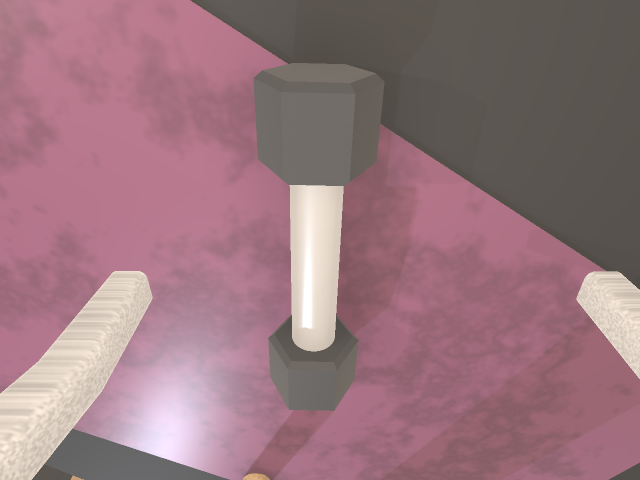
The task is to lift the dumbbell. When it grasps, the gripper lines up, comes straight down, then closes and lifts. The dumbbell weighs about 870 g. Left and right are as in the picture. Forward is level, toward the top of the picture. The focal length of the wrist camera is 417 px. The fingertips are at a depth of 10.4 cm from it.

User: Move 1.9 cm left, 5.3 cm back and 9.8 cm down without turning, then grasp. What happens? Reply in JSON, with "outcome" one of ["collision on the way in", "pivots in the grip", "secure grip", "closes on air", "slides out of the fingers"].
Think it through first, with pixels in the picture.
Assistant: Open fingertips: (203, 249) and (410, 249)
Their height above the table: 1.2 cm
Way in: clear.
The fingers overlap it by 2.2 cm from their tips.
Width at the pads: 2.3 cm
Once gripped, the pads press on it head-on.
Weight: about 870 g
Center of mass: (315, 261), 0.1 cm horizontally from the middle of where it's gripped
The pads can hold that.
Answer: {"outcome": "secure grip"}

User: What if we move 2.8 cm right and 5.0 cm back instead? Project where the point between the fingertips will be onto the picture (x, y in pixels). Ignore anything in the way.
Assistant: (444, 415)

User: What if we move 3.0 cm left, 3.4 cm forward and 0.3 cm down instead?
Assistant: (233, 152)
